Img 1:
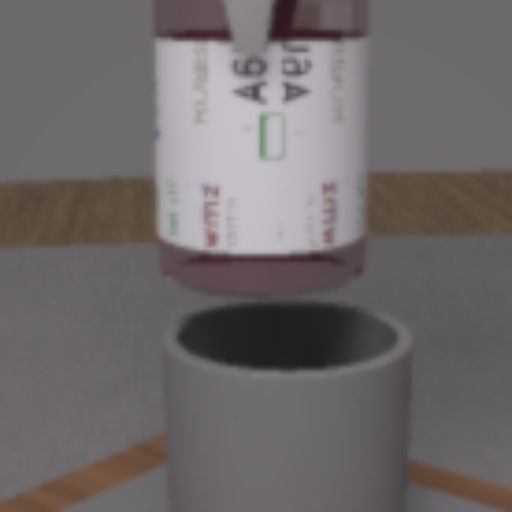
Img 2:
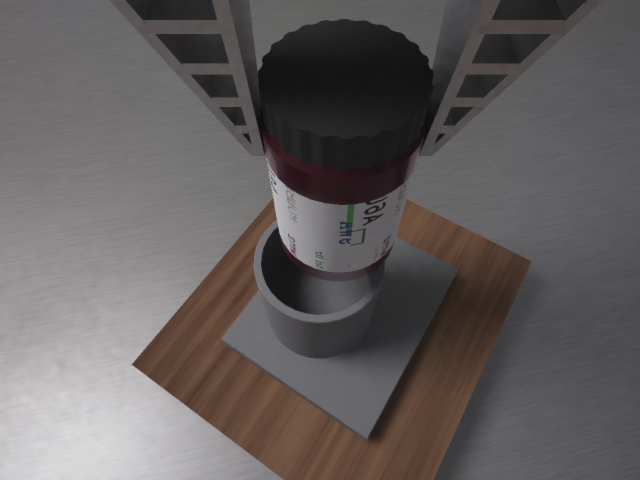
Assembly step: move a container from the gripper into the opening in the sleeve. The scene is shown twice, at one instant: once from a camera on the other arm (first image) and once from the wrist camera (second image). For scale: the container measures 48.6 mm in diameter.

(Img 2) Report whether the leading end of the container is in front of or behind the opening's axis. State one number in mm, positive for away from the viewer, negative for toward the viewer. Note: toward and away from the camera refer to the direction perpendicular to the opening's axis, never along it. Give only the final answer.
7.1
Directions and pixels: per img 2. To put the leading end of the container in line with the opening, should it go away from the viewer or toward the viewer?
Toward
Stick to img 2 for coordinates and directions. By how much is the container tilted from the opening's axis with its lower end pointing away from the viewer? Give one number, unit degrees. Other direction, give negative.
0
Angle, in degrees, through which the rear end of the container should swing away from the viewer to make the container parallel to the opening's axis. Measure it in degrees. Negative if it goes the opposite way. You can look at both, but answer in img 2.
0
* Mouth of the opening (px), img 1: [287, 334]
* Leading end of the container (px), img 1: [261, 271]
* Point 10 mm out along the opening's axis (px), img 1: [287, 292]
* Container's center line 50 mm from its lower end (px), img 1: [261, 58]
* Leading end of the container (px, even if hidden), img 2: [337, 231]
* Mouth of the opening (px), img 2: [319, 259]
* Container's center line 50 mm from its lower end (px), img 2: [341, 152]
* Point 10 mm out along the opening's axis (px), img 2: [319, 248]
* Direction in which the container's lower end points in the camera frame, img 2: [0.01, 0.50, 0.87]
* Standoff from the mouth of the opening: 12.8 mm
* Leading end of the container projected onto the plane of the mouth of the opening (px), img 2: [336, 245]
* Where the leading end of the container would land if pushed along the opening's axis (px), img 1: [262, 323]
